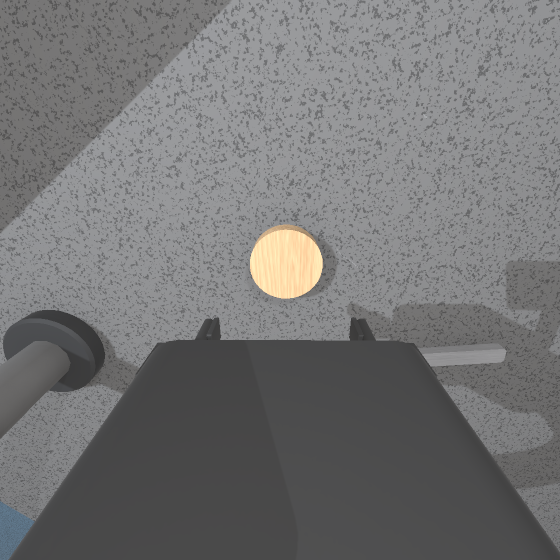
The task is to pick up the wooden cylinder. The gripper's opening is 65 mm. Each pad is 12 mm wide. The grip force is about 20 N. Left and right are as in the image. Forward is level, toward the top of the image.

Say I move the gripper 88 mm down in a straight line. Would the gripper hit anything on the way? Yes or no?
No
